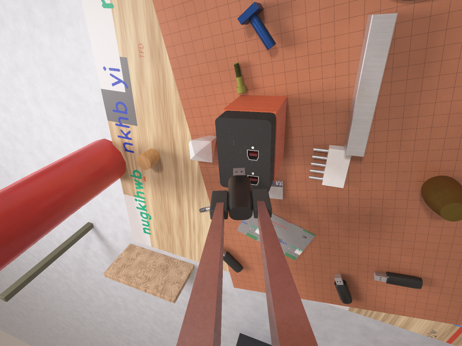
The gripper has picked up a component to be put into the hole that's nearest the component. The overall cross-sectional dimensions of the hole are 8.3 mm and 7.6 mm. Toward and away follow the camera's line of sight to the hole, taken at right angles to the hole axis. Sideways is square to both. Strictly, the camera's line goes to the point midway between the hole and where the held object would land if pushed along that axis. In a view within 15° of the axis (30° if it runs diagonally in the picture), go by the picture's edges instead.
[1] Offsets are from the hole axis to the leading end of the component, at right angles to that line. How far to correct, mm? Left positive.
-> -2.2 mm
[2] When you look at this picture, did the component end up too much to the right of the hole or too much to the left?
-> left
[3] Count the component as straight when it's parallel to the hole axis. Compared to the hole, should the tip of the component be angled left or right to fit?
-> Right.
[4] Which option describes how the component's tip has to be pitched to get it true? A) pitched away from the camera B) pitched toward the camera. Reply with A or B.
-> B
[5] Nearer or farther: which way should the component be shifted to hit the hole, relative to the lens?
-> Nearer
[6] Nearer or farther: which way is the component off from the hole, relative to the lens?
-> Farther
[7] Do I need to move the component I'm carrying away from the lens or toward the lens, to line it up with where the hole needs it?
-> I need to move it toward the lens.
